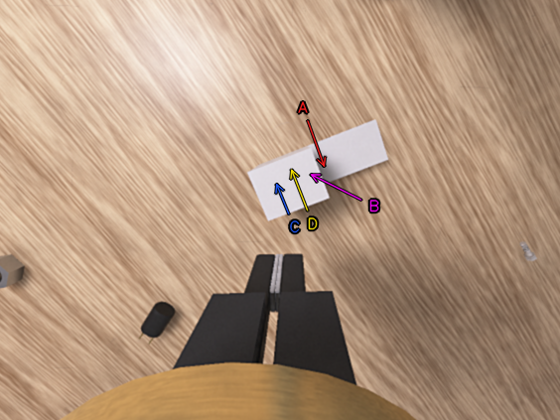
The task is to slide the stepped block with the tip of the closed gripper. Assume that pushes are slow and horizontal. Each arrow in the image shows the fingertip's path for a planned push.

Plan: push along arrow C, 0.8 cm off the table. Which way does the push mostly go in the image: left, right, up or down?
up

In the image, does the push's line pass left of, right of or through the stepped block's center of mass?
Left of it

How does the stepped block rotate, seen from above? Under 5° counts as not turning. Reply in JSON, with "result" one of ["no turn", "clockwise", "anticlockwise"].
{"result": "clockwise"}
